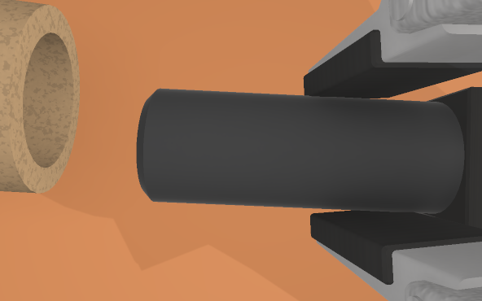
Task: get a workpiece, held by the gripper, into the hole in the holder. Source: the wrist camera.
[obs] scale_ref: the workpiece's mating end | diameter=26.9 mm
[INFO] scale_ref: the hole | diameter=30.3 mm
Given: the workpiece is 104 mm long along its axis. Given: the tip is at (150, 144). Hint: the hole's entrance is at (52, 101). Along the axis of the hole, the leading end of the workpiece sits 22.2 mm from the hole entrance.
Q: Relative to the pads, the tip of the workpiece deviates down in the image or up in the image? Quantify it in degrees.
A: up, 5°

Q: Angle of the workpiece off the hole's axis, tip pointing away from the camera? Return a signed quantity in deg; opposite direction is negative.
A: 9

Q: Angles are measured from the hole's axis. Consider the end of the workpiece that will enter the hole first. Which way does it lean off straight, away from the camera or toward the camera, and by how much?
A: Away from the camera, 9°

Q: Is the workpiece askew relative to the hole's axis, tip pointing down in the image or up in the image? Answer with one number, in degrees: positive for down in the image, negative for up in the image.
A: 2

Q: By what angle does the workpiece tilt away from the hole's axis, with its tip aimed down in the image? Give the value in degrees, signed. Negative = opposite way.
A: 2

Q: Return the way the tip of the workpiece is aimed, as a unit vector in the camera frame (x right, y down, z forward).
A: [-1.00, -0.05, -0.02]

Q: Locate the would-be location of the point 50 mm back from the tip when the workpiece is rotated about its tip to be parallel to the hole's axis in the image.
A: (346, 159)

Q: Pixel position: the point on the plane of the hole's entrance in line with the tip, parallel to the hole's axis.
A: (50, 136)
